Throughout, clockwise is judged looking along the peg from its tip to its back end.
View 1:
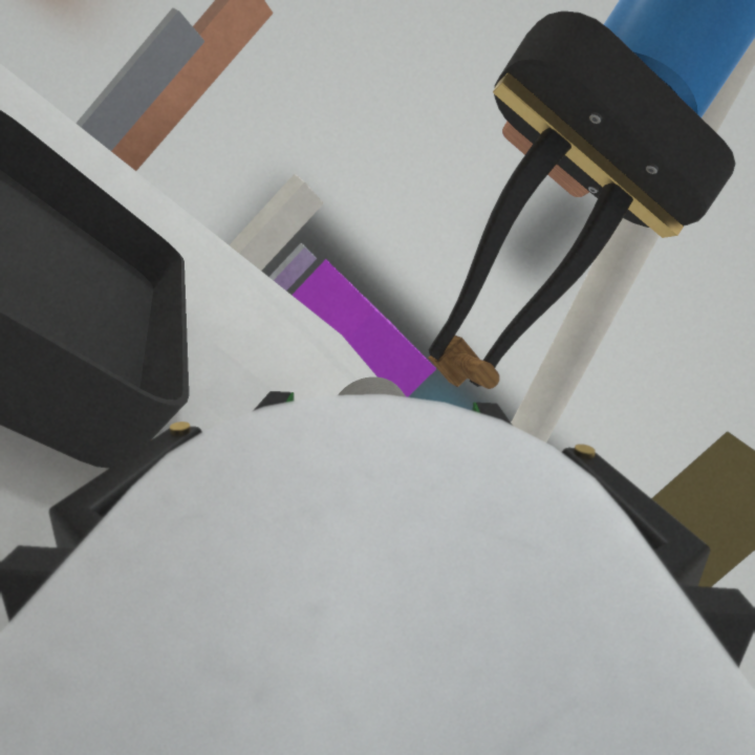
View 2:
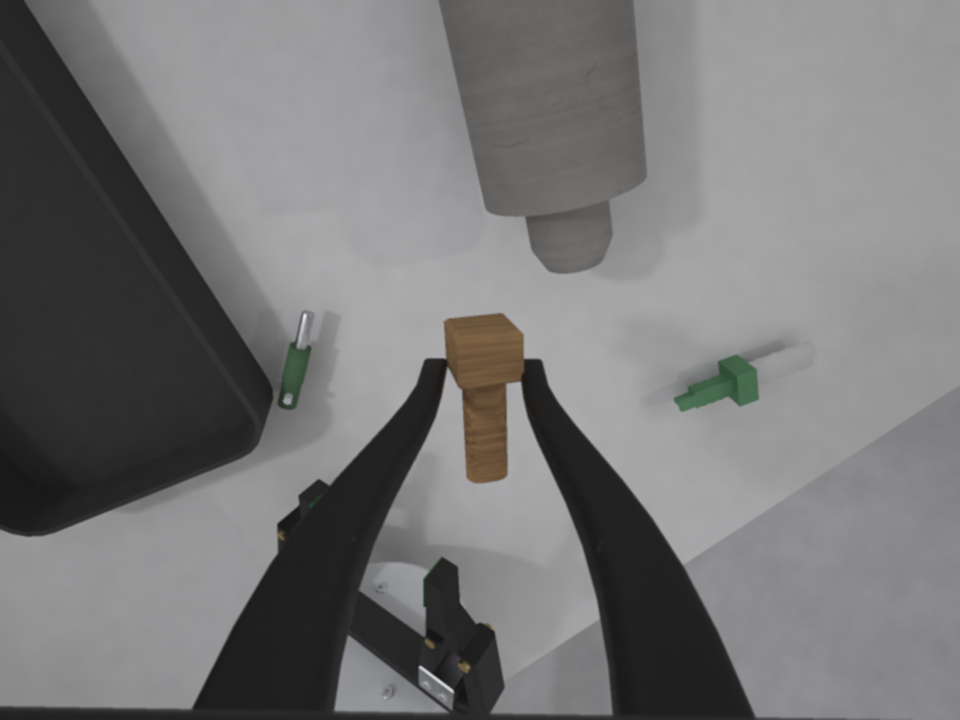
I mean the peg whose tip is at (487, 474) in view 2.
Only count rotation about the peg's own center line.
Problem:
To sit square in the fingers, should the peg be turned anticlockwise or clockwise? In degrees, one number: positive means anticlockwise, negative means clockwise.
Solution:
15
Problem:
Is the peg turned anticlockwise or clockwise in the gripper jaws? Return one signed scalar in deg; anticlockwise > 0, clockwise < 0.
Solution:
-15
